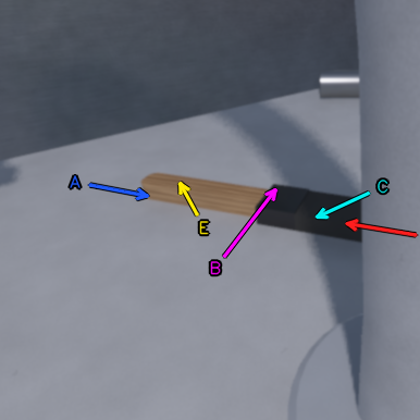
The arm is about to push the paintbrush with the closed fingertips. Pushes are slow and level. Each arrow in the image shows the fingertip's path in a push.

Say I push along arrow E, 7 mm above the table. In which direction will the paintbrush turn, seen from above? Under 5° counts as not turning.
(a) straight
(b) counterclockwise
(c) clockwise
c
